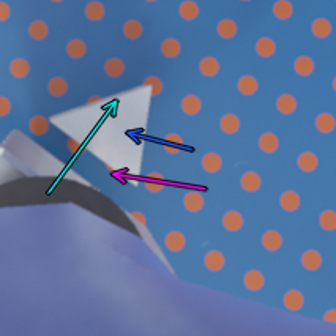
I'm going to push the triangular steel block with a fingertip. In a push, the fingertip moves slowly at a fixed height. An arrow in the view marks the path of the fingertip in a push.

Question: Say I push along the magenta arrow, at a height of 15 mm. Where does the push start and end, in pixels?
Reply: From (205, 188) to (113, 174)

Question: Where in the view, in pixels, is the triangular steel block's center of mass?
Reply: (110, 128)

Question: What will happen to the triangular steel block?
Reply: It slides, and turns clockwise by about 35° (seen from above).
